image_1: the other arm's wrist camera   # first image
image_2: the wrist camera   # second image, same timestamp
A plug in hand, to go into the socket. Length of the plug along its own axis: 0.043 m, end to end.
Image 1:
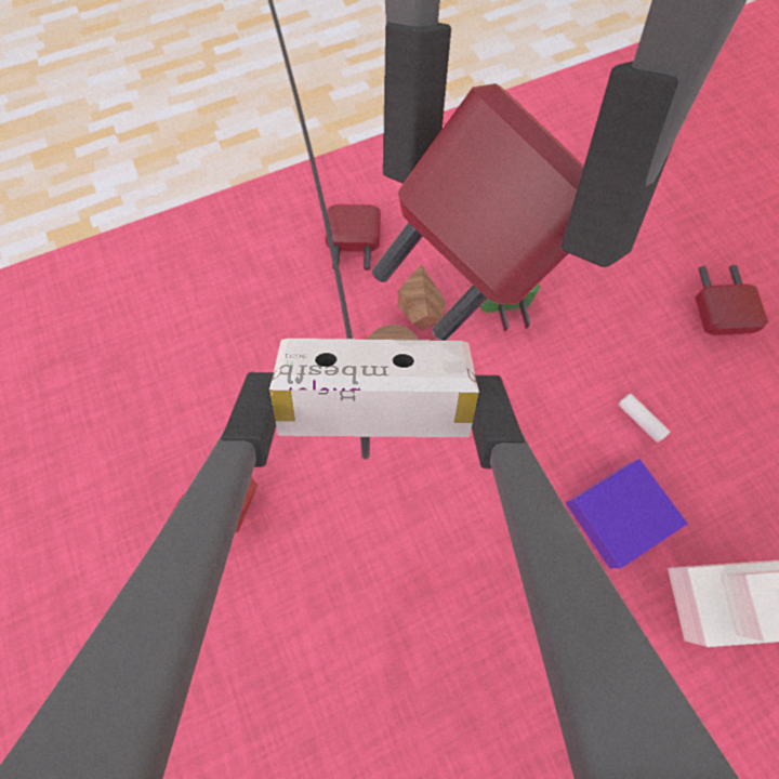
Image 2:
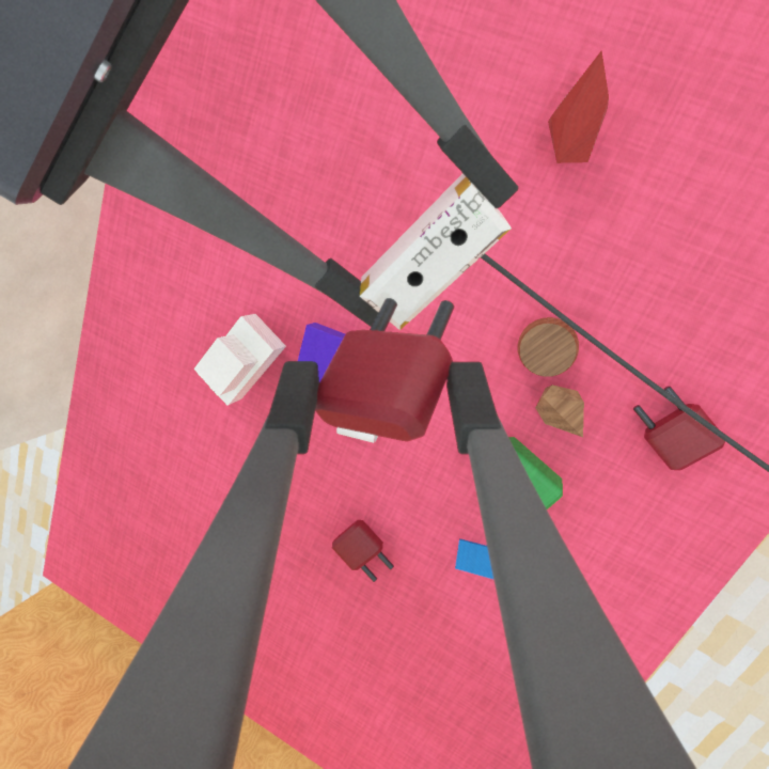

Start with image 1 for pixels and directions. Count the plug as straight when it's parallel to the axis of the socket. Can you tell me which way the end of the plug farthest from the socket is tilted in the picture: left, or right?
Right
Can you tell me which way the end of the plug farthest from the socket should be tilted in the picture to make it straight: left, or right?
Left
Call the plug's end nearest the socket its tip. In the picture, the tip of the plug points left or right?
left
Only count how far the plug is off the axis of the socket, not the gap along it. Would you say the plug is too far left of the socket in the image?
No
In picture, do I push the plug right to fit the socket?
No
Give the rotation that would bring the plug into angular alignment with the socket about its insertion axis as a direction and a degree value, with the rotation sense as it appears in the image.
anticlockwise 29.3 deg
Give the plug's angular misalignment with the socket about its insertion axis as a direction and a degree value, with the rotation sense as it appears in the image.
clockwise 29.3 deg
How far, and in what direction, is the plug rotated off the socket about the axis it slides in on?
29.3 degrees clockwise
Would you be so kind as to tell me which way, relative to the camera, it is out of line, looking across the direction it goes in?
Away from the camera
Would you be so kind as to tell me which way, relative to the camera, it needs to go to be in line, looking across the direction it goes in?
Toward the camera
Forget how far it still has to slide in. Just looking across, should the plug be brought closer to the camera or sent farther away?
closer
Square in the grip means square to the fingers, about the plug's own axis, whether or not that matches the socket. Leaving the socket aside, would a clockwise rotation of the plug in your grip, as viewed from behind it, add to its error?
No
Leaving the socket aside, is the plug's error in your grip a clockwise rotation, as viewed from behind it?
No
